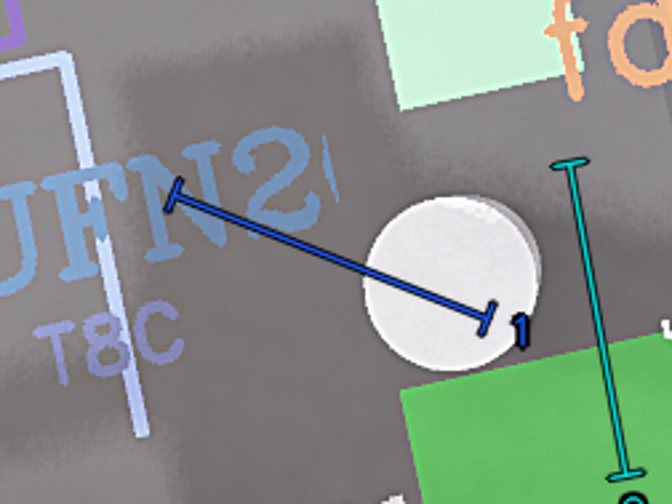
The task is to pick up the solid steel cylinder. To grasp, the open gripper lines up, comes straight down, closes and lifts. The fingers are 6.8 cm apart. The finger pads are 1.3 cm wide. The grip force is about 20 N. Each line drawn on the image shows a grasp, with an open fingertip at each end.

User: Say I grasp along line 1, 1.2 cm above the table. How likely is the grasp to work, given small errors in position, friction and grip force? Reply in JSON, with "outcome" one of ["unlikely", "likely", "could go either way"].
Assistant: {"outcome": "unlikely"}
